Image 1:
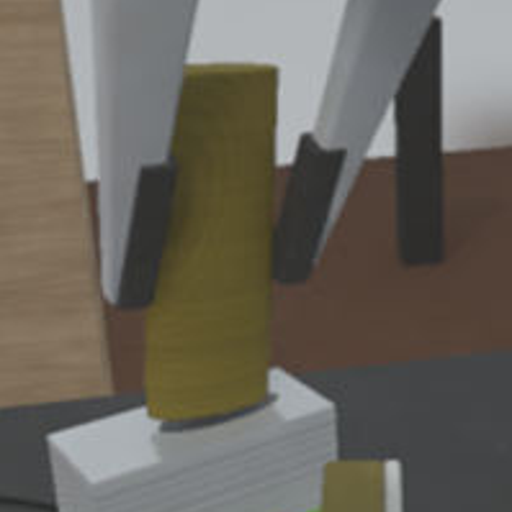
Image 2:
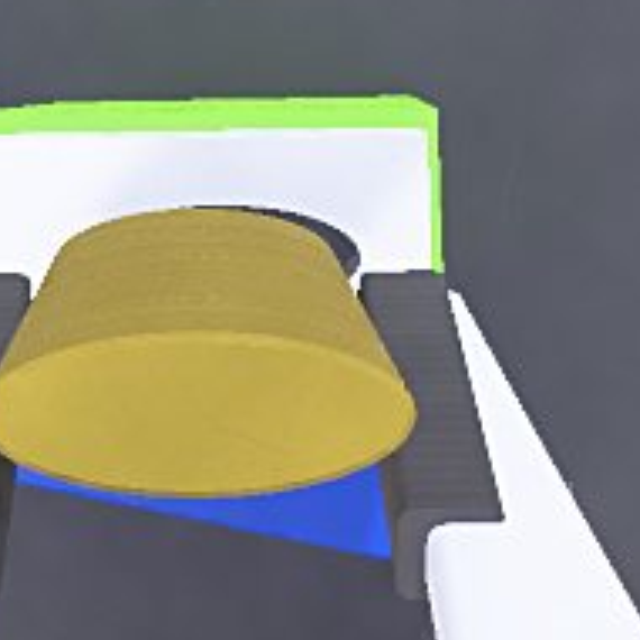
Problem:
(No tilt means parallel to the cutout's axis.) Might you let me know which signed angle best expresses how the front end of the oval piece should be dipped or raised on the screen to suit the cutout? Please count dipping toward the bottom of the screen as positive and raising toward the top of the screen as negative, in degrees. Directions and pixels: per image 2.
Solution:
+2°
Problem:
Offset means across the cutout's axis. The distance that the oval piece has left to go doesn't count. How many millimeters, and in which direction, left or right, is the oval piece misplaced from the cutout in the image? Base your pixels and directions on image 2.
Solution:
3 mm, left
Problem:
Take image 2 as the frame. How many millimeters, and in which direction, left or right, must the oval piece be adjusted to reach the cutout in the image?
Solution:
3 mm, right
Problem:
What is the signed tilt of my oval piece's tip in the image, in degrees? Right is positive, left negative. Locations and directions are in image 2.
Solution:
-5°
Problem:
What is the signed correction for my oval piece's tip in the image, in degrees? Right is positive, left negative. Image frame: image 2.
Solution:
5°
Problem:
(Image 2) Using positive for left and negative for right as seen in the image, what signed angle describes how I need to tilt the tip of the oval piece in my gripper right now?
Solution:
-5°
